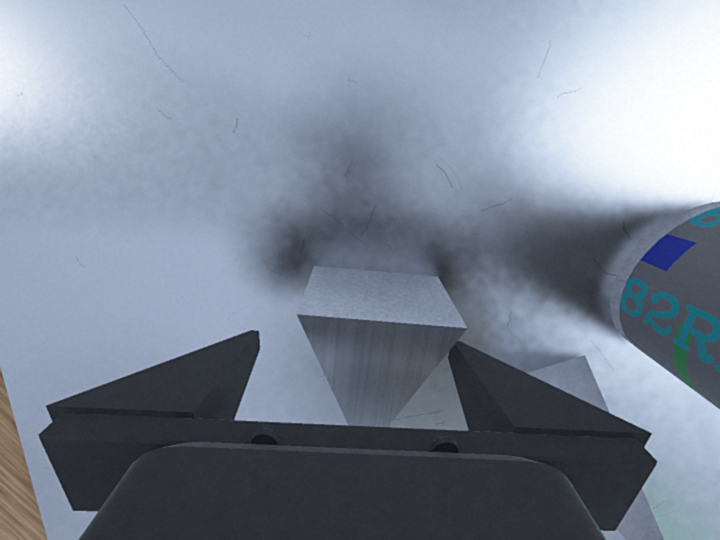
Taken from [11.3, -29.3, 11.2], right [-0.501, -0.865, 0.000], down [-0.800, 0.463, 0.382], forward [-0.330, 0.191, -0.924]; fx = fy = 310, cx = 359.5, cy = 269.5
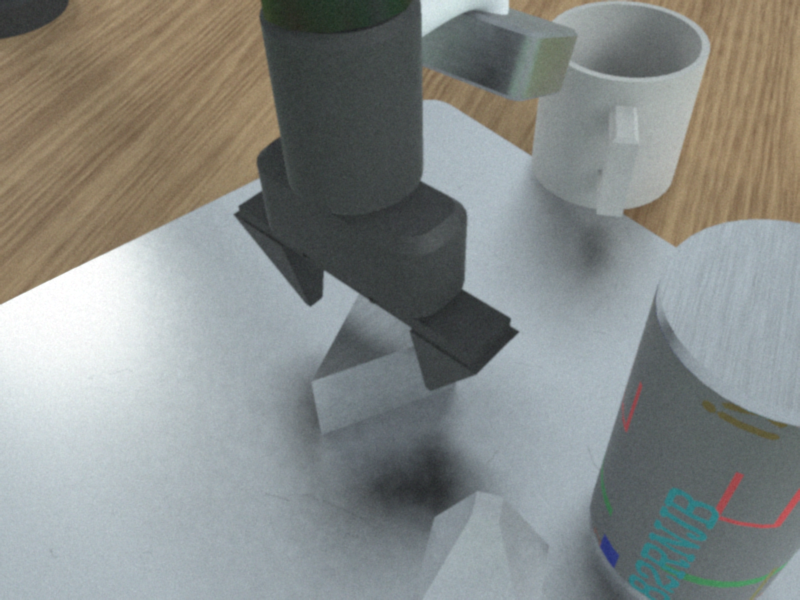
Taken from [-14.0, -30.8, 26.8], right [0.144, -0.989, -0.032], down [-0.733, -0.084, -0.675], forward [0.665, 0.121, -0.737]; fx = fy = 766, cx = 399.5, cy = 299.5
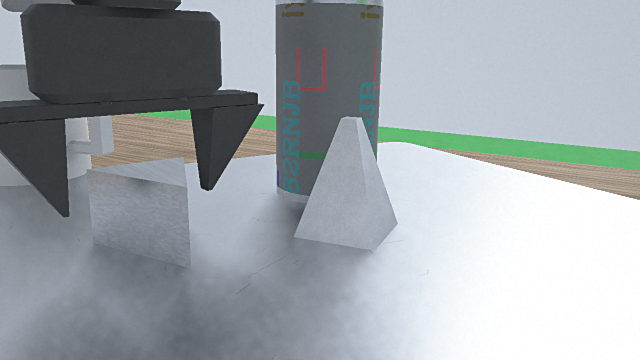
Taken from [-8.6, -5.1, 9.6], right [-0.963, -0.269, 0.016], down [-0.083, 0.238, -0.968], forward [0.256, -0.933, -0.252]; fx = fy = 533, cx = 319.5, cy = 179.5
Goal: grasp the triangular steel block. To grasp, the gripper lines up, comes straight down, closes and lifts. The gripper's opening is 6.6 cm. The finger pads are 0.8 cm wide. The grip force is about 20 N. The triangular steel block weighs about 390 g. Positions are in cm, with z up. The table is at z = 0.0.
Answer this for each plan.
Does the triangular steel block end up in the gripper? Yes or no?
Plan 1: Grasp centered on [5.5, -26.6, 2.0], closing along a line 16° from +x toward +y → Yes
